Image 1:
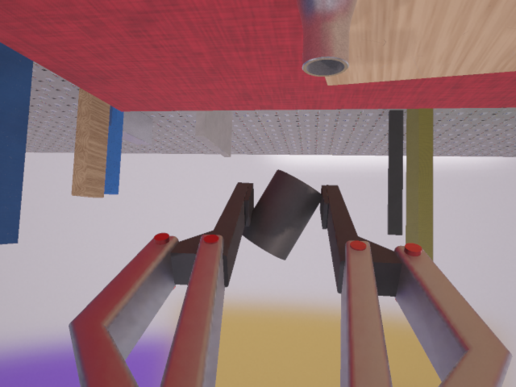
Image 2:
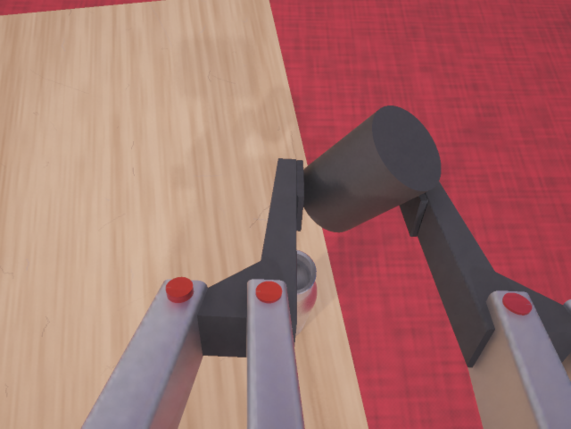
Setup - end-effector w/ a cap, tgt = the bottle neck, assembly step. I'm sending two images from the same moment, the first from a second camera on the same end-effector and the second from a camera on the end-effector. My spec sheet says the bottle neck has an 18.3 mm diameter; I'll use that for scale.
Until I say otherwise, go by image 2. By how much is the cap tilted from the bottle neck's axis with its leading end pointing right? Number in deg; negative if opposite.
-28

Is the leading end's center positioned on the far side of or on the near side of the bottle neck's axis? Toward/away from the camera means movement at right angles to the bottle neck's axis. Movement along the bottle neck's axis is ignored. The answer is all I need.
far side

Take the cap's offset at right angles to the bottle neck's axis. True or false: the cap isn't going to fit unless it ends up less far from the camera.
True
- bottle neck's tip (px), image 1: [325, 67]
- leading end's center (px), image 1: [300, 182]
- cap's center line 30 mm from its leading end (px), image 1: [263, 244]
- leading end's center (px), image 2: [329, 196]
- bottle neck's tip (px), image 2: [293, 271]
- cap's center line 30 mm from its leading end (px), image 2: [406, 148]
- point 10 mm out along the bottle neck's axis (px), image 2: [294, 263]
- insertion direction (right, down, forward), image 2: [-0.03, 0.41, 0.91]
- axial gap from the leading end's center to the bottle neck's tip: 45.2 mm
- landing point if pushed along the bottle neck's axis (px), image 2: [314, 247]
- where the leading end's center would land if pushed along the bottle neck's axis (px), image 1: [303, 78]

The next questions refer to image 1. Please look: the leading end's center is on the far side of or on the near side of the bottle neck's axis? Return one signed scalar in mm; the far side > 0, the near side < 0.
9.8

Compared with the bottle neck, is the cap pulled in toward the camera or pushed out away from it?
Pushed out
